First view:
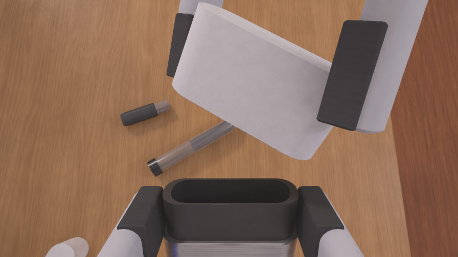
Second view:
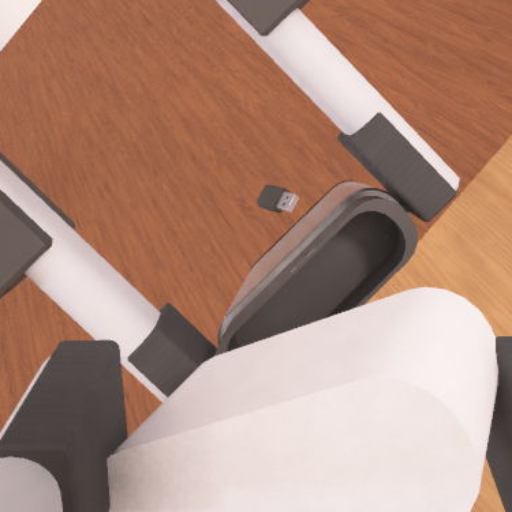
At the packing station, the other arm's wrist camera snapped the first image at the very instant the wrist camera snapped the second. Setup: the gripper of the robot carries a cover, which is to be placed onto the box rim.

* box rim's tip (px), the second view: (316, 299)
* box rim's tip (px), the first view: (230, 190)
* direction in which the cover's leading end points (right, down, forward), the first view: [-0.39, 0.80, 0.46]
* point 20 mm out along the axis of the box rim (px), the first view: (230, 149)
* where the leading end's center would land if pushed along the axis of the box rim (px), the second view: (328, 339)

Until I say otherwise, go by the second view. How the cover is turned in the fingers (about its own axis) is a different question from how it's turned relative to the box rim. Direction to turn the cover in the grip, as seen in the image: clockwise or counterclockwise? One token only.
clockwise

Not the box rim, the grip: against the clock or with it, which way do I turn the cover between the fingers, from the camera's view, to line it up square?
with
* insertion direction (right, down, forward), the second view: [0.00, 0.02, 1.00]

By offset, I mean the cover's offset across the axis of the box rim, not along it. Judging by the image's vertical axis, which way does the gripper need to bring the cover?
Up

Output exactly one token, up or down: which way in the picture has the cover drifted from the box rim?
down
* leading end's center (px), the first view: (241, 115)

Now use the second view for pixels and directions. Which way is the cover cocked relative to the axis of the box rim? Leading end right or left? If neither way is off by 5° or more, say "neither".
right

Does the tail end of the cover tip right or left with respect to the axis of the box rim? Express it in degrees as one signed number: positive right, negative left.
-19
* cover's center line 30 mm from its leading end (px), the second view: (269, 482)
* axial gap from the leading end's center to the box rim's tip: 30.6 mm

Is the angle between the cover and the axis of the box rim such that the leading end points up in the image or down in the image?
up
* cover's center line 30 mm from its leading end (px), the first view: (276, 45)

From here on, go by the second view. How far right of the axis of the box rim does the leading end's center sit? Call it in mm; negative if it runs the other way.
+2.6

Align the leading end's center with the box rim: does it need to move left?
yes
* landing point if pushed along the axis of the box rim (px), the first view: (240, 178)

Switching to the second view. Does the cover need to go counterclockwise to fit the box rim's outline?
Yes
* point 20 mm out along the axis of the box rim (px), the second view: (317, 317)
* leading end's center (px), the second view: (332, 380)

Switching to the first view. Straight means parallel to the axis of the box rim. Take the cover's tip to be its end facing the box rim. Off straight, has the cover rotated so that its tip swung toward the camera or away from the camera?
Away from the camera

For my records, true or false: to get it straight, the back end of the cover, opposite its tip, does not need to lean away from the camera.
False
